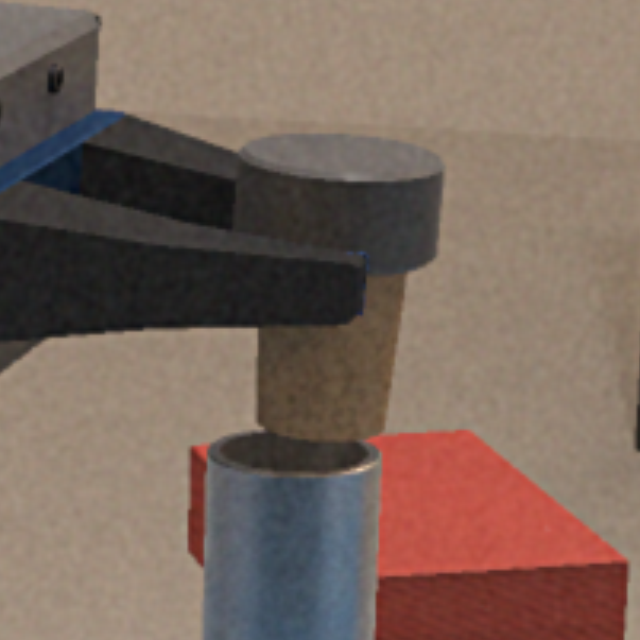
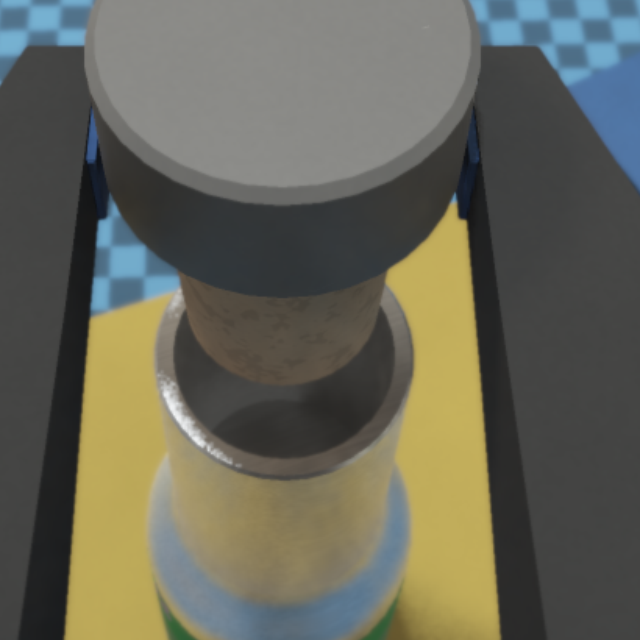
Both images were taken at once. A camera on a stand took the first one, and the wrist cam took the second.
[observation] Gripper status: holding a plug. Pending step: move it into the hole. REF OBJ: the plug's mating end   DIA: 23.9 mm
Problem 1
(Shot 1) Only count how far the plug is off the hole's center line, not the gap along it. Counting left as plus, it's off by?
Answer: -4.2 mm
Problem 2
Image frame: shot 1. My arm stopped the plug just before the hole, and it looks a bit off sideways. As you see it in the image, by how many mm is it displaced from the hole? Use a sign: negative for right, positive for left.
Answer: -4.2 mm
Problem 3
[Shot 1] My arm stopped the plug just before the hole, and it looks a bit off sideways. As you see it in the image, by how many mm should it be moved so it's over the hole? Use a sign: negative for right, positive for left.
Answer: +4.2 mm
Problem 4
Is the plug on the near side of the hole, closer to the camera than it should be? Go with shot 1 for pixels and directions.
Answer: Yes
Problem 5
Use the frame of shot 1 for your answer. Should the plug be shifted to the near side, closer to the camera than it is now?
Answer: No
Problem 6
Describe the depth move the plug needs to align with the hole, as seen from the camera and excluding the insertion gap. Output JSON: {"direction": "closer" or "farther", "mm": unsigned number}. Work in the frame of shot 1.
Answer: {"direction": "farther", "mm": 0.7}
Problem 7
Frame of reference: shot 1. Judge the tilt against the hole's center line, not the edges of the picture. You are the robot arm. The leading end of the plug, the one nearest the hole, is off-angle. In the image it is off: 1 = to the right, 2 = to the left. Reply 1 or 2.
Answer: 2
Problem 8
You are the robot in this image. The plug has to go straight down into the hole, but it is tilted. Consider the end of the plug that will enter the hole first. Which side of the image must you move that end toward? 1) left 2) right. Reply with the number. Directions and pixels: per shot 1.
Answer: 2
